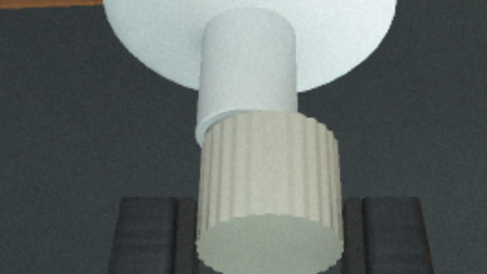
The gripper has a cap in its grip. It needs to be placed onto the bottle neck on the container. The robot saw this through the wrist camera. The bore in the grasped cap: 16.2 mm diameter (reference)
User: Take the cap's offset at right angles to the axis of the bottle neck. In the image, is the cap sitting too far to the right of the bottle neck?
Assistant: Yes
